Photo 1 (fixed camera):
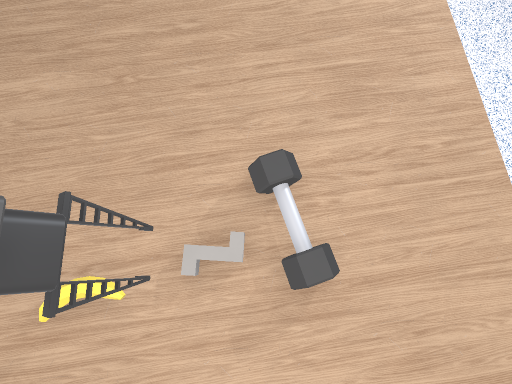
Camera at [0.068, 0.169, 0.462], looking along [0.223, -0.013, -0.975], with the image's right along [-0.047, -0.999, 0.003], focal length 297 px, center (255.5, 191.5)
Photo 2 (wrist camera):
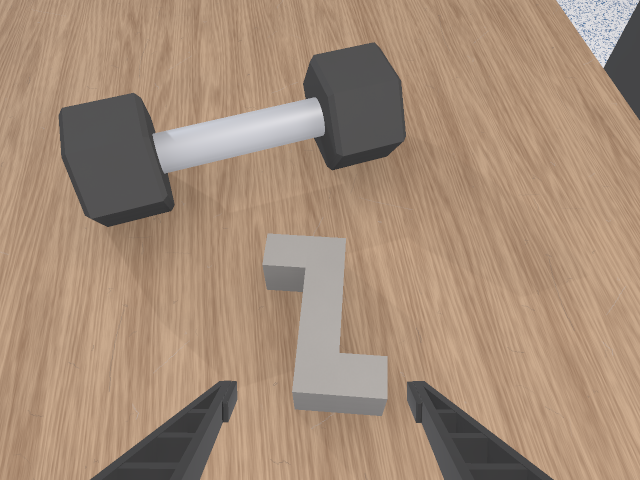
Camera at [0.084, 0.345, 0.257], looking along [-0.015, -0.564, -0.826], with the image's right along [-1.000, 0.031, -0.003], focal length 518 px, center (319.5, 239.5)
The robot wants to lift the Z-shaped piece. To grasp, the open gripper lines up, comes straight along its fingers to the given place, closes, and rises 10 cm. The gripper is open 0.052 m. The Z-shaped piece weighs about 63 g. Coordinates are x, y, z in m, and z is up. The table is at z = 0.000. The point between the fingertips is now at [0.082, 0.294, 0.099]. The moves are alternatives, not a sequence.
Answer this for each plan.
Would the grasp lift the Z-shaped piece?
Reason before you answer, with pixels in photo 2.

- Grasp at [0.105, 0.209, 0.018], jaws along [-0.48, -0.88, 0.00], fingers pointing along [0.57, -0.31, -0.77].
Open fingertips: [248, 323] and [296, 245]
Their height above the table: 0.018 m
Way in: a finger hits the Z-shaped piece at [315, 242].
Answer: No.

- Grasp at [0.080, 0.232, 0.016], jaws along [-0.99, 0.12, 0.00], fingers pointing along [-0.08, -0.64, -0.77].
Open fingertips: [271, 318] and [373, 327]
Their height above the table: 0.016 m
Way in: clear.
The fingers overlap it by 0.017 m from their tips.
Width at the pads: 0.019 m
Once gripped, the pads press on it head-on.
Weight: about 63 g
Center of mass: [321, 319]
The pads can hold that.
Answer: Yes.

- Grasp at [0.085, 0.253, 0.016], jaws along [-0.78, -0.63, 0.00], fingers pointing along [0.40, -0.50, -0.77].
Open fingertips: [270, 397] and [353, 330]
Their height above the table: 0.016 m
Way in: clear.
The fingers overlap it by 0.017 m from their tips.
Width at the pads: 0.037 m
Once gripped, the pads press on it about 20° from head-on.
Weight: about 63 g
Center of mass: [321, 319]
The pads can hold that.
Answer: Yes.

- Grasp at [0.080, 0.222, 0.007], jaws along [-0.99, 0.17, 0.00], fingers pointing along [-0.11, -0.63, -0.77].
Open fingertips: [274, 307] and [370, 319]
Their height above the table: 0.007 m
Way in: clear.
The fingers overlap it by 0.029 m from their tips.
Width at the pads: 0.020 m
Once gripped, the pads press on it head-on.
Weight: about 63 g
Center of mass: [321, 319]
The pads can hold that.
Answer: Yes.

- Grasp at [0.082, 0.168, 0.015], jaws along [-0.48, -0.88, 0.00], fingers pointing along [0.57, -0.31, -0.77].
Open fingertips: [294, 256] and [335, 191]
Their height above the table: 0.015 m
Way in: a finger hits the Z-shaped piece at [313, 256].
Answer: No.

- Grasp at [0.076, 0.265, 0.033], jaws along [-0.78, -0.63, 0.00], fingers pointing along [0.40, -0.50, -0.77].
Open fingertips: [288, 411] and [376, 337]
Their height above the table: 0.033 m
Way in: clear.
Between the pads: nothing. They close 0.006 m short of it.
Answer: No.
